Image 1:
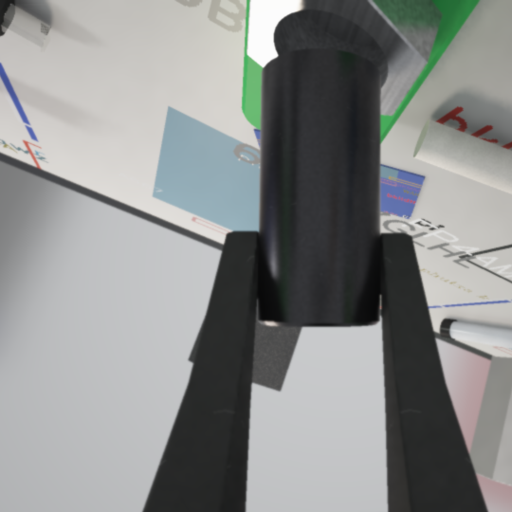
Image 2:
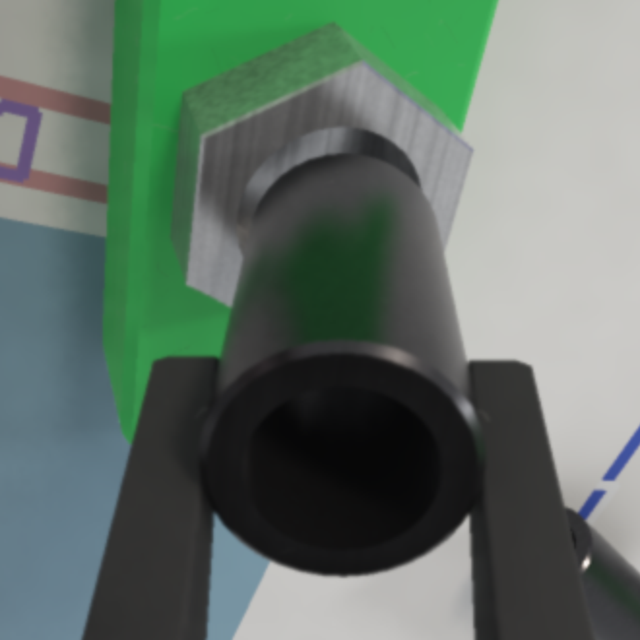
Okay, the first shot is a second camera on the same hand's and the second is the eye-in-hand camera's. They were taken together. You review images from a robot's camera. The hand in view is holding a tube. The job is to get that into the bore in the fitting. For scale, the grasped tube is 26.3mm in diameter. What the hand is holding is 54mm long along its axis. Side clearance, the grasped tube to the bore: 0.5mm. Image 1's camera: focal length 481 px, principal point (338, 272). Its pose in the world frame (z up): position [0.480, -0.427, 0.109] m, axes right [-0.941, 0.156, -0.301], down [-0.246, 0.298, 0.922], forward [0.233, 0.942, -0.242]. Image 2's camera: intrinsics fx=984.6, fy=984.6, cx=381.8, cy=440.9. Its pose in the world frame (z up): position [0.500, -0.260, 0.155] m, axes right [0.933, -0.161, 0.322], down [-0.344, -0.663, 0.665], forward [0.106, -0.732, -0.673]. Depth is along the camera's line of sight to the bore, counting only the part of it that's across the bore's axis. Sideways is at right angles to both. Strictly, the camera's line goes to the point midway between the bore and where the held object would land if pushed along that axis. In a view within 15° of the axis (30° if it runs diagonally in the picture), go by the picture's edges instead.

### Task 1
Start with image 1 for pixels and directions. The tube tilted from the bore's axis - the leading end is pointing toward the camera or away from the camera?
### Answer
toward

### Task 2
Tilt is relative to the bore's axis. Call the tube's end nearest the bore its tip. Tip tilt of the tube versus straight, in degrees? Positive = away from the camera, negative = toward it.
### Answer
-8°

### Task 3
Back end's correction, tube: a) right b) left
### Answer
b

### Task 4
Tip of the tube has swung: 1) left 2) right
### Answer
1

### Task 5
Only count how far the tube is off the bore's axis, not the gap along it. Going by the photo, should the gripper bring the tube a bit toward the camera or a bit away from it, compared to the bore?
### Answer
A bit away from the camera, 1 mm.

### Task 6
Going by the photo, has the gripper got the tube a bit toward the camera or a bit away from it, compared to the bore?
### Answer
A bit toward the camera, 1 mm.

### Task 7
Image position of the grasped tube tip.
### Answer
(321, 78)

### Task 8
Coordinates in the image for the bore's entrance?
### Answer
(330, 58)

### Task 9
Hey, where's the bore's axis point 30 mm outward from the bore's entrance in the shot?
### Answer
(286, 174)

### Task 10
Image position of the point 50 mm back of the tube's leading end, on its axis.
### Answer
(319, 305)

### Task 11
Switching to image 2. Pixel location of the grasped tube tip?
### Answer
(345, 248)

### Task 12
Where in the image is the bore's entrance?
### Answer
(331, 218)

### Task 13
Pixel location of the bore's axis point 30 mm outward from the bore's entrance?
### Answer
(403, 347)

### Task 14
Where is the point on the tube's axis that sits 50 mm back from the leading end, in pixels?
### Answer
(343, 449)

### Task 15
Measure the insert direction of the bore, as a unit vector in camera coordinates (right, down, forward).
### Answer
[-0.32, -0.67, 0.67]

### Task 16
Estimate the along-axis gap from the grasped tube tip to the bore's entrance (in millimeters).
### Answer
6 mm

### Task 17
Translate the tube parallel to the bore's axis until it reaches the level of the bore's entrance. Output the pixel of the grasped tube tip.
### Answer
(331, 225)

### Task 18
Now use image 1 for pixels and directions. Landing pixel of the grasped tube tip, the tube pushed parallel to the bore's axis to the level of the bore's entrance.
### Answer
(330, 55)
